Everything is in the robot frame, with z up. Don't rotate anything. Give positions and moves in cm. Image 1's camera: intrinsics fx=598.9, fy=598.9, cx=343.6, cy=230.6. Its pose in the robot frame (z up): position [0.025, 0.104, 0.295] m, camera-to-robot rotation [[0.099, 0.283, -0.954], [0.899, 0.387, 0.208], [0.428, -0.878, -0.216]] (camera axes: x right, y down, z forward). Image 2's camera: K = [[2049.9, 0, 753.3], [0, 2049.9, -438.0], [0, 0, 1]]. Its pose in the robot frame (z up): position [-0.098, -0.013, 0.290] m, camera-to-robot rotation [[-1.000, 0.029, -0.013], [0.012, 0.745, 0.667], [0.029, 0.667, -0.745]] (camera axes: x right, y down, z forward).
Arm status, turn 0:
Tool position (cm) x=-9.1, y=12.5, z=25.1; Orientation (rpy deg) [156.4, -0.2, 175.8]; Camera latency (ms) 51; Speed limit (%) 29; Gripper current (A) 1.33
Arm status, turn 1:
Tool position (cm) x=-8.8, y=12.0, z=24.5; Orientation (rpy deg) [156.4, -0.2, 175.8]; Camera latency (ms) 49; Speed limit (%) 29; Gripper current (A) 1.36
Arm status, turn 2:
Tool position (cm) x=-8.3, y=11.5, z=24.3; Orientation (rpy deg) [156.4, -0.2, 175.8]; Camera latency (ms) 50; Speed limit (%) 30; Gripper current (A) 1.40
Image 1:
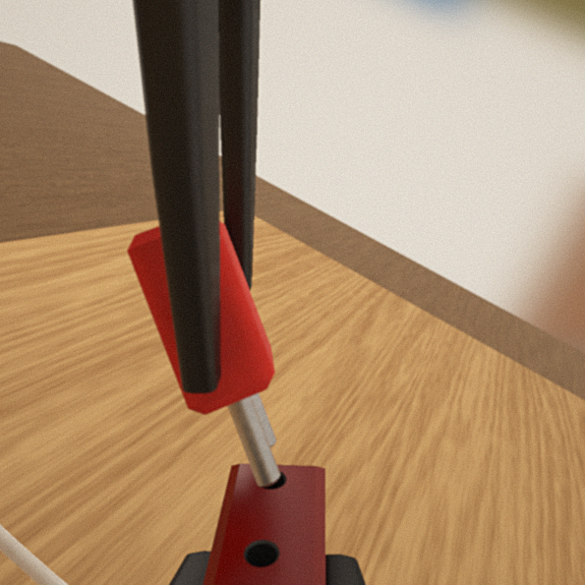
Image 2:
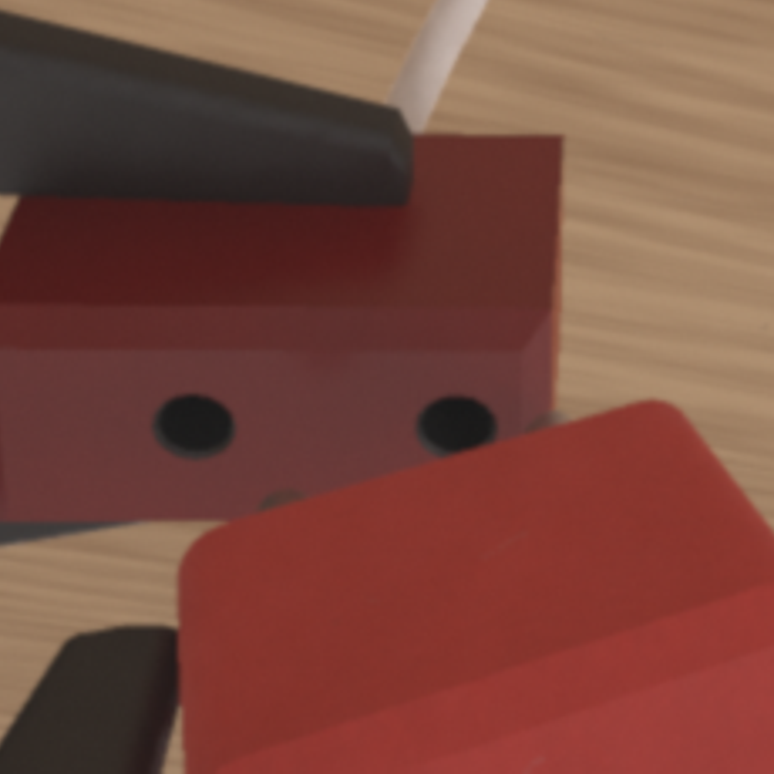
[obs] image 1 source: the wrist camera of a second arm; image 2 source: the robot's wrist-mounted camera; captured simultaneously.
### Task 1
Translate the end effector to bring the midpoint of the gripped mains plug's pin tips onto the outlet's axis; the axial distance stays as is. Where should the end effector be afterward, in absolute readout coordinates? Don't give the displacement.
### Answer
x=-7.6, y=11.5, z=24.3

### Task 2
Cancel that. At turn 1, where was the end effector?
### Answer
x=-8.8, y=12.0, z=24.5
